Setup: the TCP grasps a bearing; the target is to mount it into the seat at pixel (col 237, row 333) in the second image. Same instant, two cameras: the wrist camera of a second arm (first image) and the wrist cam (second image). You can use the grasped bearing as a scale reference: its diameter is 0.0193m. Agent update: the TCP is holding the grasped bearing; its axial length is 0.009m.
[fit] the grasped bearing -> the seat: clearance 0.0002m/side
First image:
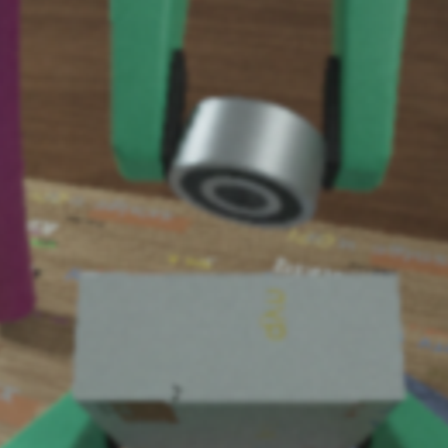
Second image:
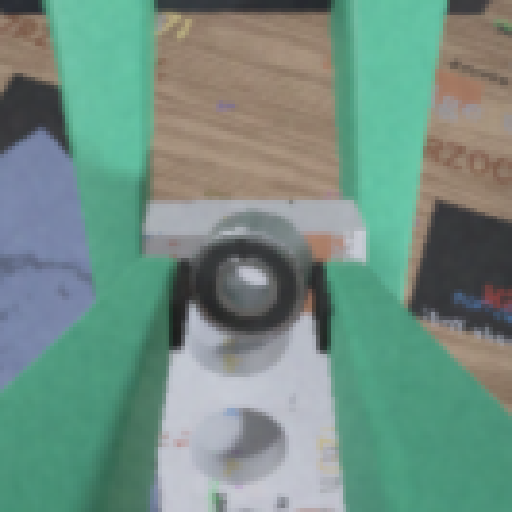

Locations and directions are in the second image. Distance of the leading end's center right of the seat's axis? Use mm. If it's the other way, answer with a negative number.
4.3

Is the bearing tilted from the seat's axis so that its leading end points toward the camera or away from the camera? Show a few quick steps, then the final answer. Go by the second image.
Leading end at (257, 264)
10 mm back along its center line: (245, 290)
If it were straight, that would be at (260, 292)
The difference has a component of 2.5 px toward the camera
At about 5.72 px/mm, that's 2.5 / 5.72 = 0.4 mm
Its back end leans asin(0.4 / 10) = 2° that way, so its leading end points away from the camera
Answer: away

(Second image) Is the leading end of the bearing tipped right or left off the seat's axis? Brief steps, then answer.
Leading end at (257, 264)
10 mm back along its center line: (245, 290)
If it were straight, that would be at (260, 292)
The difference has a component of 15.0 px left
At about 6.46 px/mm, that's 15.0 / 6.46 = 2.3 mm
Its back end leans asin(2.3 / 10) = 13° that way, so its leading end points right
Answer: right

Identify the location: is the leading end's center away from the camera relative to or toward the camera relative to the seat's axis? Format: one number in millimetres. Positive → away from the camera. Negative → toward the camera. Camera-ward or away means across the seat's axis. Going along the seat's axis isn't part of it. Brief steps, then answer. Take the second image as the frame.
The second image: leading end at (257, 264), seat at (237, 333)
The first image: leading end at (240, 197), seat at (260, 320)
Let g be the gap along the axis, d the offset away from the second image's camera, and s the offset to the right in the second image
s ≈ 4.3 mm
In the second image it looks -11.1 mm out along the axis: 0.5 g + 0.87 d - 0.02 s = -11.1
In the first image it looks 15.8 mm out along the axis: 0.96 g - 0.29 d + 0.03 s = 15.8
Solving: g = 10.7 mm, d = -18.8 mm
Answer: -18.8
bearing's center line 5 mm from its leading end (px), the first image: (249, 163)
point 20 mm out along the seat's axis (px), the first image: (259, 196)
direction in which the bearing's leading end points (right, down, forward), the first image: [-0.23, 0.92, -0.32]
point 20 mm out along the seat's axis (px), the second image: (241, 392)
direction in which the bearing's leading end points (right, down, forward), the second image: [0.18, -0.25, 0.95]
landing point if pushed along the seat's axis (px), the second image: (254, 238)
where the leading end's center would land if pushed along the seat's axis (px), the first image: (240, 275)

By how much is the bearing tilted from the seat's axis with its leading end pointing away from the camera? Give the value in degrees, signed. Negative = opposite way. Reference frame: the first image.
1

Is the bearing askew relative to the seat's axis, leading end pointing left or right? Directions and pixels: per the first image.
left
